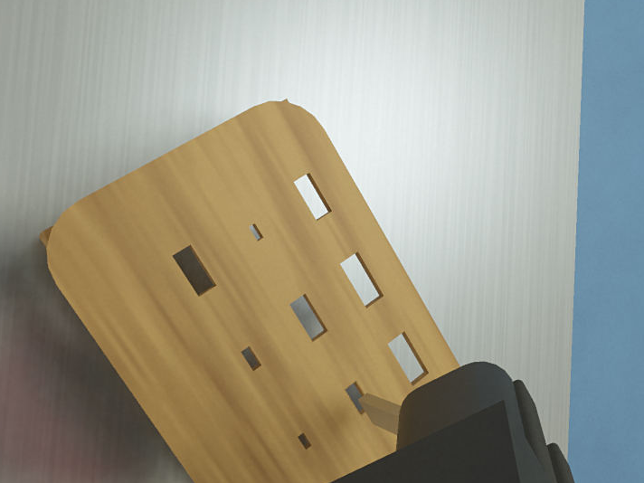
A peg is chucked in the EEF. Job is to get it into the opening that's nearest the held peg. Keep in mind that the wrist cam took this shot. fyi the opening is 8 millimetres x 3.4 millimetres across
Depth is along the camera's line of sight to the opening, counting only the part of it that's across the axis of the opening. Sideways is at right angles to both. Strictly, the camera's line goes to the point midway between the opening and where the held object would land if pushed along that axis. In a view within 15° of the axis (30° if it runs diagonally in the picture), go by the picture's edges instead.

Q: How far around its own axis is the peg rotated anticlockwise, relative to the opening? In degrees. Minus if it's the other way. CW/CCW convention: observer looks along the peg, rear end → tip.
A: 0
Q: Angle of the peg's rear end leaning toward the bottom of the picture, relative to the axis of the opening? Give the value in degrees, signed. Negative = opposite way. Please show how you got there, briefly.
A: Tip at (369,408)
10 mm back along its center line: (386,415)
If it were straight, that would be at (387,415)
The difference has a component of 0.3 px toward the bottom of the picture
At about 4.42 px/mm, that's 0.3 / 4.42 = 0.1 mm
Its rear end leans asin(0.1 / 10) = 1° that way, so its tip points toward the top of the picture
Answer: 1
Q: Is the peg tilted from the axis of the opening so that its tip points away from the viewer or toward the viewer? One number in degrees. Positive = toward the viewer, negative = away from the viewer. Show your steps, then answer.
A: Tip at (369,408)
10 mm back along its center line: (386,415)
If it were straight, that would be at (387,415)
The difference has a component of 0.4 px toward the viewer
At about 3.8 px/mm, that's 0.4 / 3.8 = 0.1 mm
Its rear end leans asin(0.1 / 10) = 1° that way, so its tip points away from the viewer
Answer: -1
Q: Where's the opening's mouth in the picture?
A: (358,398)
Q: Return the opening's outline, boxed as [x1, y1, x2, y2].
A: [345, 381, 371, 415]
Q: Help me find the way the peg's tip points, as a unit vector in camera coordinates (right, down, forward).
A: [-0.46, 0.04, 0.89]
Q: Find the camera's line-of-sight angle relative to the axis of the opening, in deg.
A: 25 degrees
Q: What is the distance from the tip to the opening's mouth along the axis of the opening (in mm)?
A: 7.1 mm
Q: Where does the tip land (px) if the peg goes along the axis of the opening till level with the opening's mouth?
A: (357,403)
